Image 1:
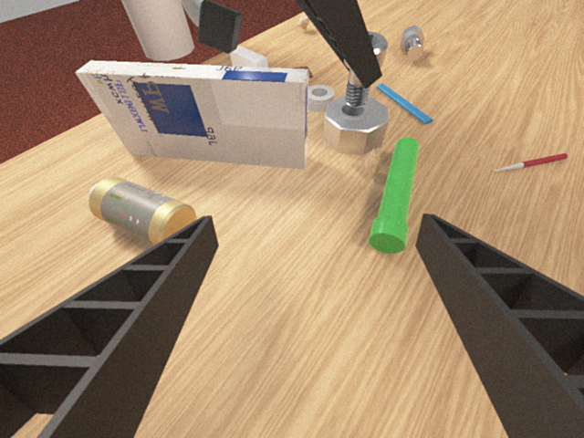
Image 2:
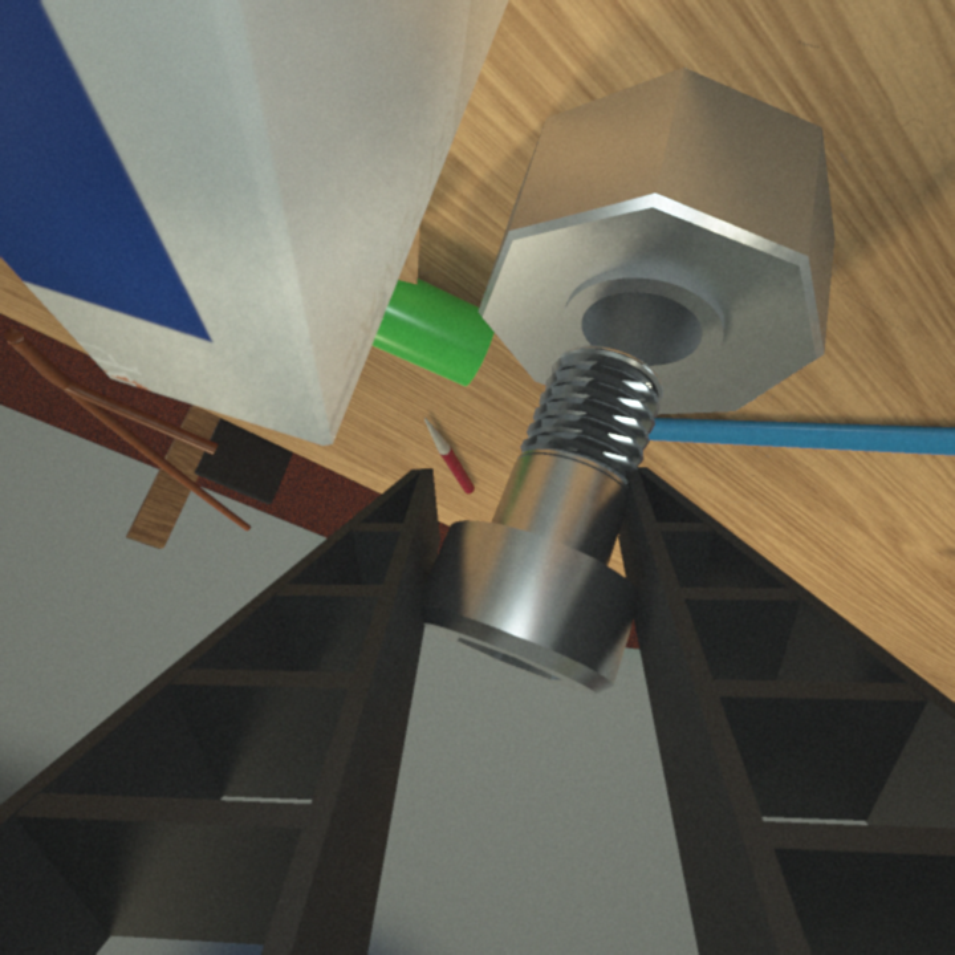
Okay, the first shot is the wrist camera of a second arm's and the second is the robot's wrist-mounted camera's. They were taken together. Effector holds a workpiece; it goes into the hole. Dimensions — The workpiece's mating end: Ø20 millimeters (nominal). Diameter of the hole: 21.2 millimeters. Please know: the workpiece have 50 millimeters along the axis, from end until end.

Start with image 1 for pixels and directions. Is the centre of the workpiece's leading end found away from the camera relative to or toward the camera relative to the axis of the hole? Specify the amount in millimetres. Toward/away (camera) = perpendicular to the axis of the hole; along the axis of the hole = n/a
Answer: toward, 3 mm
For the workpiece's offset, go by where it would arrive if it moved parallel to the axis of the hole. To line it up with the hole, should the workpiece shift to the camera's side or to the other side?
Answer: the other side
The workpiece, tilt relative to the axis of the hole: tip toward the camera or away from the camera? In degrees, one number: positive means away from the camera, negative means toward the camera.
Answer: 6
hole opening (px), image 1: [353, 109]
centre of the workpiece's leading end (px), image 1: [355, 101]
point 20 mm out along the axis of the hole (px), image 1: [356, 88]
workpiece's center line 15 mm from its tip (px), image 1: [358, 85]
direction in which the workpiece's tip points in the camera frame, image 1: [0.03, 0.51, 0.86]
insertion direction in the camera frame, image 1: [0.04, 0.59, 0.80]
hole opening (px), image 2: [639, 332]
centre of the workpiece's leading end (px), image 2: [608, 378]
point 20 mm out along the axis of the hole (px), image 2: [618, 429]
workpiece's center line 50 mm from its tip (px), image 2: [508, 656]
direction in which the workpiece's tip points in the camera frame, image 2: [0.37, -0.87, 0.32]
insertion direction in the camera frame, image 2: [0.27, -0.90, 0.34]
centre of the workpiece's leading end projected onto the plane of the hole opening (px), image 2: [620, 328]
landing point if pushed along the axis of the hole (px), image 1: [353, 111]
